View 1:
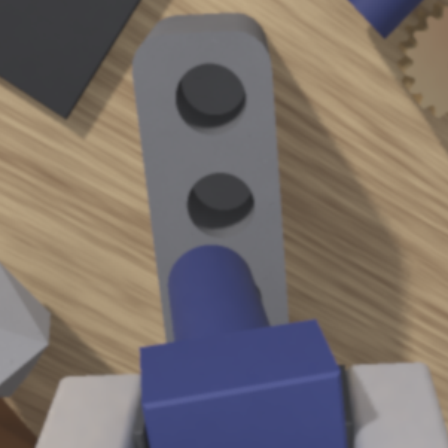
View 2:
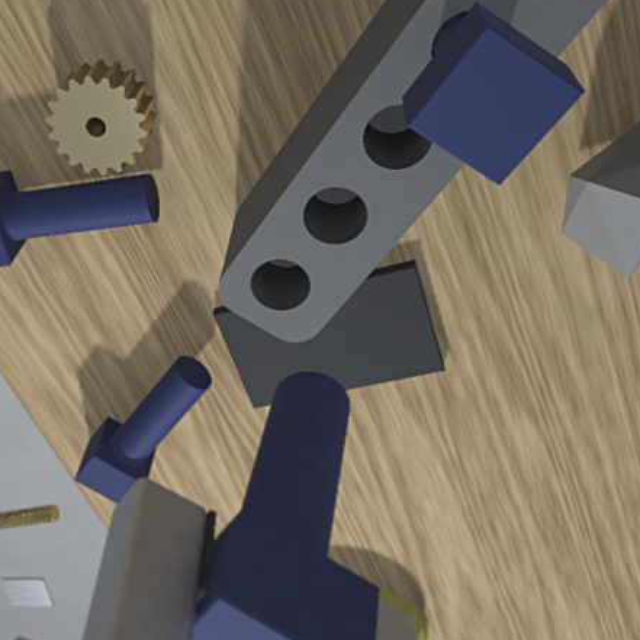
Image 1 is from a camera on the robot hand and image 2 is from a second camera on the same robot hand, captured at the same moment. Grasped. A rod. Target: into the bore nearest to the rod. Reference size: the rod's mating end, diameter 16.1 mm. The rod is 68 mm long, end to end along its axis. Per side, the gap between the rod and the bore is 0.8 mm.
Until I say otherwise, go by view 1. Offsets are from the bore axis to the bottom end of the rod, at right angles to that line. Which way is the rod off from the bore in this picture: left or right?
left
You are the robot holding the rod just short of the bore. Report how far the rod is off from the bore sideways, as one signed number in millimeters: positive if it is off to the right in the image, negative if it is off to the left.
-0.9 mm
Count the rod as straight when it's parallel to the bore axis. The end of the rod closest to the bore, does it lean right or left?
It leans left.
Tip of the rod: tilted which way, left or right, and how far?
6° to the left
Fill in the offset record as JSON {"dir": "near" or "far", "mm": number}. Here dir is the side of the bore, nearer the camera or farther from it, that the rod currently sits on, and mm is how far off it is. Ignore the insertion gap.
{"dir": "near", "mm": 6.4}
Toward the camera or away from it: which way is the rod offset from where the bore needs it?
Toward
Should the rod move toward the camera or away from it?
away
